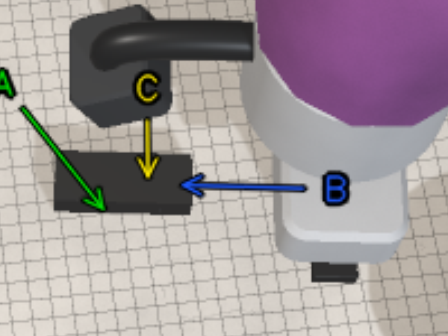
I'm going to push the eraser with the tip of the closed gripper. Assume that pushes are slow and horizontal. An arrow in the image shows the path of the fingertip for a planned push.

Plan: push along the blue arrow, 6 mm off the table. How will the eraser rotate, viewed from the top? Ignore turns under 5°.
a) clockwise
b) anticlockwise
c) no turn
c
